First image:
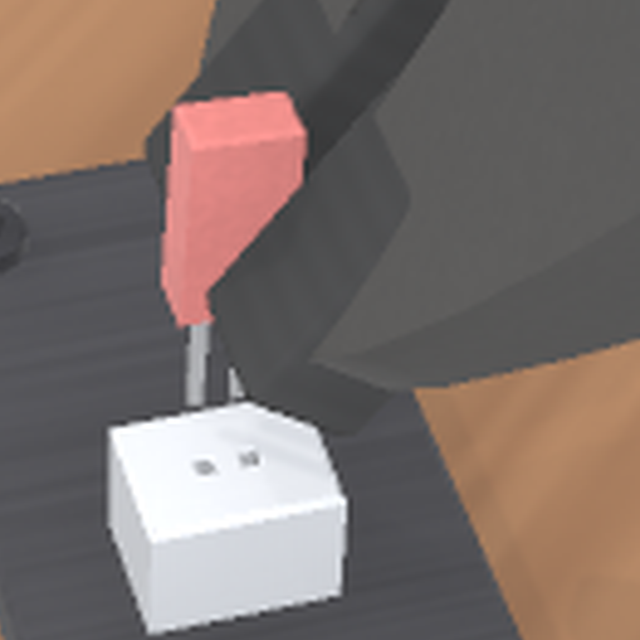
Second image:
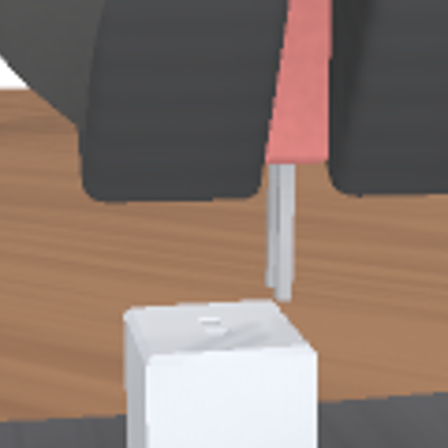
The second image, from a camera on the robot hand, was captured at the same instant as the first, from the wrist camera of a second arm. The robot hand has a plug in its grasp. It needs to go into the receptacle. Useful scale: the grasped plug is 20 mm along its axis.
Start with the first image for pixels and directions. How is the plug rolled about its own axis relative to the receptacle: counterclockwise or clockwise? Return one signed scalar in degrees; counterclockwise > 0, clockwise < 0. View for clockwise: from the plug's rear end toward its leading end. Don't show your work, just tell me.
0

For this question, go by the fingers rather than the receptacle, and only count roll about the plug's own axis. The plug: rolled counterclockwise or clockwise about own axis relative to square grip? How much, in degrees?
0°

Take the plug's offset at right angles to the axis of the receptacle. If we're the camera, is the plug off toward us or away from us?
away from us

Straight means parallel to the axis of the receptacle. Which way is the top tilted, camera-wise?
Away from the camera.

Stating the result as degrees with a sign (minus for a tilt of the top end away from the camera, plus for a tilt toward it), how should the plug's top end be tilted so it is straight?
+3°
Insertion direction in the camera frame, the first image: [-0.05, 0.62, 0.78]
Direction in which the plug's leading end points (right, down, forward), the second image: [0.02, 0.99, 0.14]
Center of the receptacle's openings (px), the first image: [227, 461]
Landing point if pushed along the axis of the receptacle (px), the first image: [214, 416]
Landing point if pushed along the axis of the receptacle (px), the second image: [278, 322]
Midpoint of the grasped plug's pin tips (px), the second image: [278, 292]
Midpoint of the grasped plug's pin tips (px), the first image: [215, 396]
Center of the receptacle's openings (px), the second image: [214, 325]
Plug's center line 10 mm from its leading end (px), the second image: [282, 104]
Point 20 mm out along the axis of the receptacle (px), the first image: [238, 202]
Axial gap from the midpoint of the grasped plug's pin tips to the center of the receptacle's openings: 2 mm

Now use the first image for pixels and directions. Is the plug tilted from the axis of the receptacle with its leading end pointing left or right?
Left

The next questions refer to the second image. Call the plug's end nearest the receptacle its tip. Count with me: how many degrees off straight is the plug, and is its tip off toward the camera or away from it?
2 degrees, away from the camera.

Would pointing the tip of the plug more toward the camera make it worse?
No
